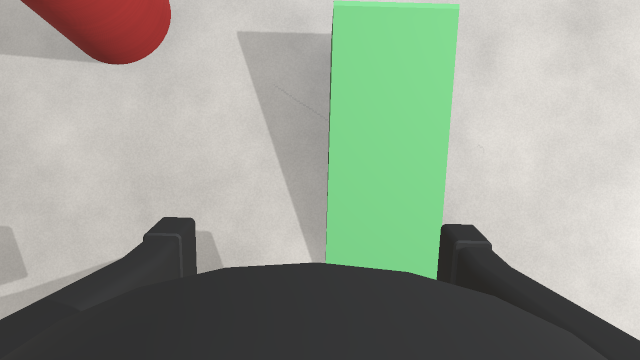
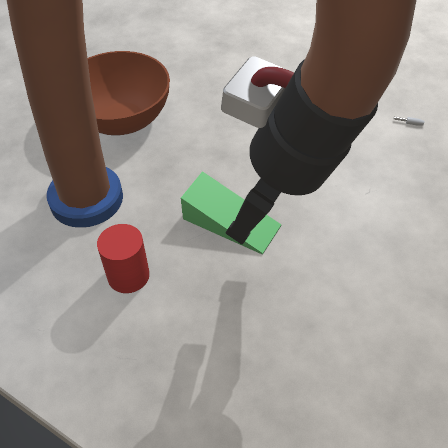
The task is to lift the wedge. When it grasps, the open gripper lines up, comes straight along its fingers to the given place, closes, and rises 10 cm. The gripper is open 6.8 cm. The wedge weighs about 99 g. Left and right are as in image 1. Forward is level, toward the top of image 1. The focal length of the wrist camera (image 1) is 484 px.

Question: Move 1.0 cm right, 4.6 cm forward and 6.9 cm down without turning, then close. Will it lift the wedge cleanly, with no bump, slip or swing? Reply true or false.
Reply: false

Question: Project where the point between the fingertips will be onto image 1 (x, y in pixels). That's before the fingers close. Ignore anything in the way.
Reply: (340, 143)

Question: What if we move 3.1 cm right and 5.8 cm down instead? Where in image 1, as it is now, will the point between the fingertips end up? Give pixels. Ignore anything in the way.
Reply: (394, 251)

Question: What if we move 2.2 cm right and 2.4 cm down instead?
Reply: (384, 254)

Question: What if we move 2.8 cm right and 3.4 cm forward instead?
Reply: (413, 139)

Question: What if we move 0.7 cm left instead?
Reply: (293, 256)

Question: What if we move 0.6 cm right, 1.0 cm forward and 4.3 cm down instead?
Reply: (333, 224)

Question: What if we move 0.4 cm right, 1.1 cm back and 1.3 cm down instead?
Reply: (329, 290)

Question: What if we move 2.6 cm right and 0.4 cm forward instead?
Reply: (410, 240)
